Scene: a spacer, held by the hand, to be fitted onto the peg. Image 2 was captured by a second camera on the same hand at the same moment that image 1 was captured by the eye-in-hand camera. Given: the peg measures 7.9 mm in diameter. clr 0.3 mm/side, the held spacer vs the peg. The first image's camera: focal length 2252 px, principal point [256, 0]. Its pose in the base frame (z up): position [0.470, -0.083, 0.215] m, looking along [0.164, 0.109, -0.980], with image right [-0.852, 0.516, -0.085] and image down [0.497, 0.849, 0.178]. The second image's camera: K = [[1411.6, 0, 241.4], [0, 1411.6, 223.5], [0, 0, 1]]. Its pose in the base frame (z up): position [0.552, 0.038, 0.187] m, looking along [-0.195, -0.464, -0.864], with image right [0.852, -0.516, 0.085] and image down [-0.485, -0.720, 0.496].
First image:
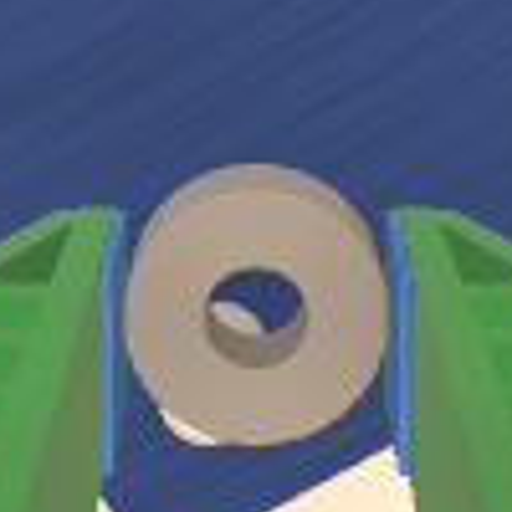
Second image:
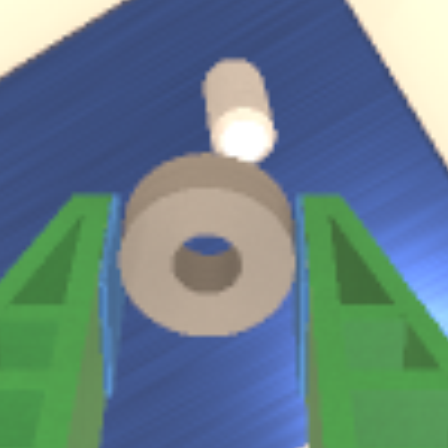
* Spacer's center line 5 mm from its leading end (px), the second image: [207, 247]

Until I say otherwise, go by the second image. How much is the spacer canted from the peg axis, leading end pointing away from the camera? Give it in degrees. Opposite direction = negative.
0
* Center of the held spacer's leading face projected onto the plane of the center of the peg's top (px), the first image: [257, 281]
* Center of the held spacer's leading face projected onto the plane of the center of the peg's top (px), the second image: [208, 221]
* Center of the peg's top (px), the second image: [244, 141]

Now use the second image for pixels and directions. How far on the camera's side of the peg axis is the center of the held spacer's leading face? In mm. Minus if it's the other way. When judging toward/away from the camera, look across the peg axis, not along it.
-10.4

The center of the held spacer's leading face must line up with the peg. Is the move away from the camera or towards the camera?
Towards
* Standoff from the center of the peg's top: 1.3 mm
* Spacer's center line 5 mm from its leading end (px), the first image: [256, 303]
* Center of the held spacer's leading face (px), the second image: [208, 226]

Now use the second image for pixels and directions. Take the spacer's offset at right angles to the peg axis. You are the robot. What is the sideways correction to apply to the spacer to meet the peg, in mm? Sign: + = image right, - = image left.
+6.0 mm

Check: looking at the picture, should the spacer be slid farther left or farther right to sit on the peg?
Farther right
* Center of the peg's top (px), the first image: [203, 405]
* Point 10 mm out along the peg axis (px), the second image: [251, 179]
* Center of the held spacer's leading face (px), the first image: [256, 286]
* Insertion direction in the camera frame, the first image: [0.08, -0.18, 0.98]
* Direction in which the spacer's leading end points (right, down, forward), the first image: [0.00, -0.16, 0.99]

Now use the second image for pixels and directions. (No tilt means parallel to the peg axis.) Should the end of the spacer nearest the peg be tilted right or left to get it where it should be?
left

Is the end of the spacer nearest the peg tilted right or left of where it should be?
right
